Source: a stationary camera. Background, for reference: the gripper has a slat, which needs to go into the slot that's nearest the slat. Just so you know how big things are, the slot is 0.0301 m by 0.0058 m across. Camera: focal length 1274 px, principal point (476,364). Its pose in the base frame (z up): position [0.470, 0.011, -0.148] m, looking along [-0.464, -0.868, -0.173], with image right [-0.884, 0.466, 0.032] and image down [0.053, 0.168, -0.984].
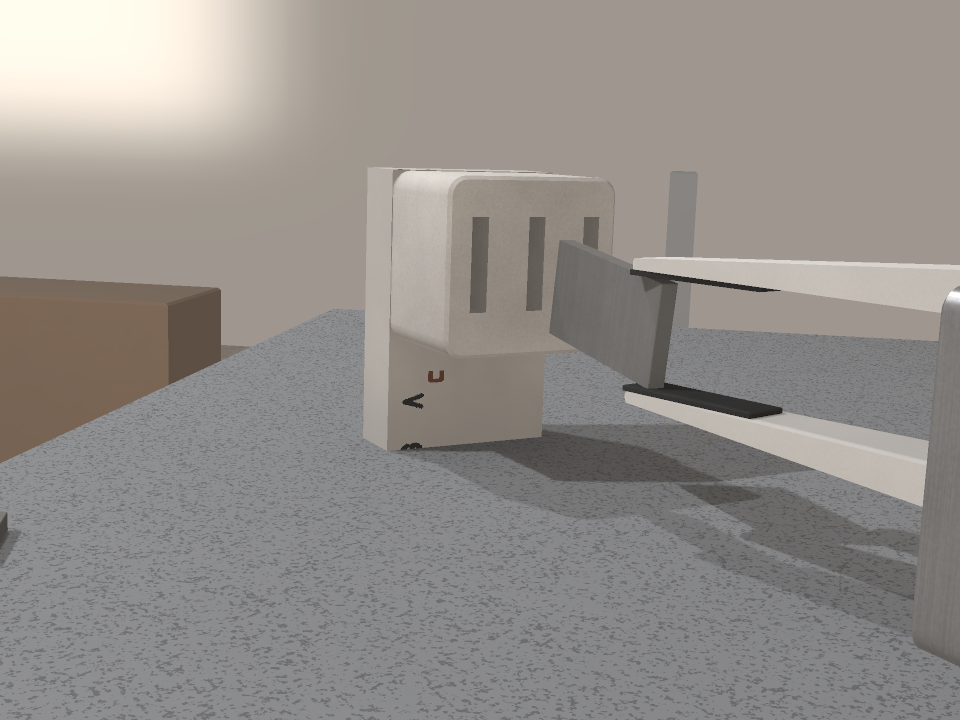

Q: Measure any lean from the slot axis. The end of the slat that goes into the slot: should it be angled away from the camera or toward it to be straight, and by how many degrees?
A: Toward the camera, 2°
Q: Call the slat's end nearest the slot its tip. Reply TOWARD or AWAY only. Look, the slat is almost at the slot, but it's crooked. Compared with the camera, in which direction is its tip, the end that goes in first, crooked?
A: AWAY
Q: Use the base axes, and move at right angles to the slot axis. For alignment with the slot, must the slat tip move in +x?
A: no
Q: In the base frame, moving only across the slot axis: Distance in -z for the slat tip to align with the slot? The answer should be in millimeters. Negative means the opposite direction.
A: -5
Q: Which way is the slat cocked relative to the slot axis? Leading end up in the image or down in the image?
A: up
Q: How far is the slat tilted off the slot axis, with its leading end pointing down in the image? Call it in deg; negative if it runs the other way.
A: -7
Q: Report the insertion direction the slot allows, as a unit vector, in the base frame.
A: [0.00, -1.00, 0.00]
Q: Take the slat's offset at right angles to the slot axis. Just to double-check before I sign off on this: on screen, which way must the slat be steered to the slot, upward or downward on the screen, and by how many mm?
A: Upward, 5 mm
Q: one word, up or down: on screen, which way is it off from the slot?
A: down
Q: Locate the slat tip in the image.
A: (561,286)
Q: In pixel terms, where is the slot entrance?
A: (535,264)
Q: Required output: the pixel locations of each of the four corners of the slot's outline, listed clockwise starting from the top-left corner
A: (529,216), (545,217), (541,310), (526,311)
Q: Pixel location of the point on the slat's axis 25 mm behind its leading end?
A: (600,306)
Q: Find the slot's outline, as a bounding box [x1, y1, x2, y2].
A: [526, 216, 545, 311]
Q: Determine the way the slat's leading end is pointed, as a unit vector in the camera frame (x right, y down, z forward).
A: [-0.40, -0.28, 0.87]
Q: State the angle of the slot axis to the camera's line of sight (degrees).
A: 31
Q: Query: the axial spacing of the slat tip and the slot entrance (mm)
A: 17
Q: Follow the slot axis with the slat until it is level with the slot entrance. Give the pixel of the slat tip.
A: (533,280)
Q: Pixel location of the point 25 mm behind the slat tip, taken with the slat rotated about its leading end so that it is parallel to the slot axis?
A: (606,296)
